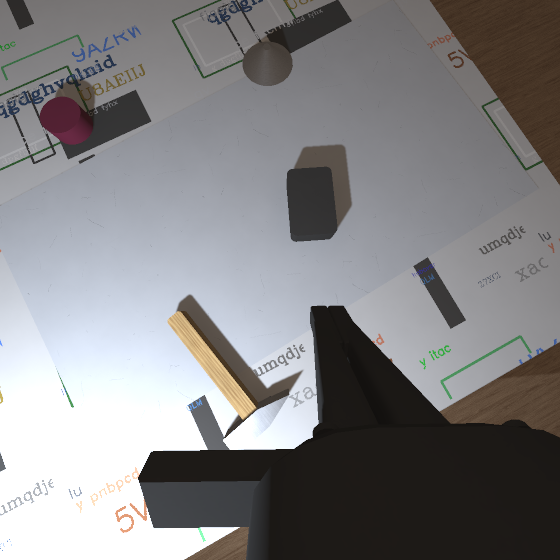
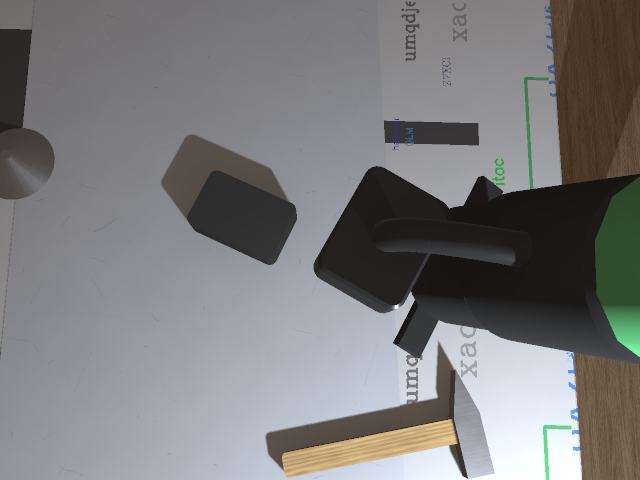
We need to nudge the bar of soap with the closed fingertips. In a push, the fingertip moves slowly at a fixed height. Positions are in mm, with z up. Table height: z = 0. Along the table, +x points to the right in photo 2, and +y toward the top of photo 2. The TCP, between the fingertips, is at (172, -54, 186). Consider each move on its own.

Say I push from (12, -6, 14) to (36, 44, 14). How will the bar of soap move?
It slides, and turns clockwise by about 35° (seen from above).

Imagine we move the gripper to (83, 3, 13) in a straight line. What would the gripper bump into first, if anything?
The bar of soap

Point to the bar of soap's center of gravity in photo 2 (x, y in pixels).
(243, 217)

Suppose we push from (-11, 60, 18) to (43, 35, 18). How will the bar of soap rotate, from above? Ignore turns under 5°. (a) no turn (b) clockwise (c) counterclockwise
a

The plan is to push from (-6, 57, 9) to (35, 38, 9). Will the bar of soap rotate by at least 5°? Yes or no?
No

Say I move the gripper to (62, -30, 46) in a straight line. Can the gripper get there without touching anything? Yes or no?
Yes
